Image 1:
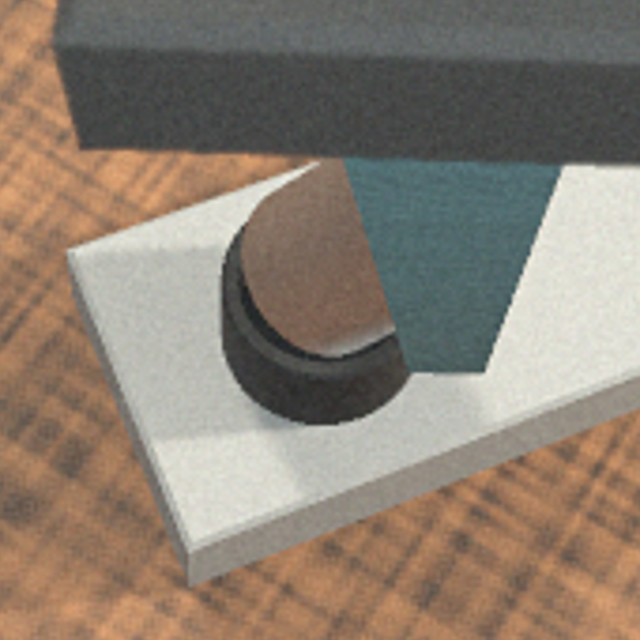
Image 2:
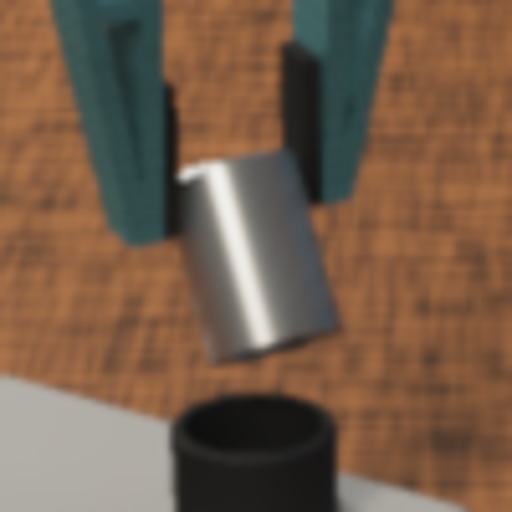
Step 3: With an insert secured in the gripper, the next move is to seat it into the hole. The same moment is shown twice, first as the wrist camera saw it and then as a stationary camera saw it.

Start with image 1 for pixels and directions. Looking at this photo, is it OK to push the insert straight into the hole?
No. Swing the insert's rear end 32.2° left, pivoting on its leading end. Shift the insert 0.9 mm right and 3.2 mm farther from the camera. Then push it straight in.

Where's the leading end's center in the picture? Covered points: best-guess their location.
(317, 269)

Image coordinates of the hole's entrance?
(326, 280)

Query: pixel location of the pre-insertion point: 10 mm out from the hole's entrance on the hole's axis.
(330, 234)

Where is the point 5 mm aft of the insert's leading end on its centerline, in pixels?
(349, 251)

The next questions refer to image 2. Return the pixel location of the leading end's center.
(277, 348)

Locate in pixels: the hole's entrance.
(252, 424)

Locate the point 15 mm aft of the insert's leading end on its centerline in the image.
(242, 223)

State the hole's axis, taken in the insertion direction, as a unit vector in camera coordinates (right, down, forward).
[0.01, 0.85, 0.52]

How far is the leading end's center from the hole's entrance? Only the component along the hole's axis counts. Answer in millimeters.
9.3 mm

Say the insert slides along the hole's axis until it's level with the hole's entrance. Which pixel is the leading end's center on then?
(280, 421)

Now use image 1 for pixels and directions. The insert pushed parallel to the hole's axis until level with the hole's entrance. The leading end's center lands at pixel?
(314, 311)

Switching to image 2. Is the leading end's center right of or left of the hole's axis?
right

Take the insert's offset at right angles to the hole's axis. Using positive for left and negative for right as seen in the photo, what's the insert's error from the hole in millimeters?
-3.2 mm
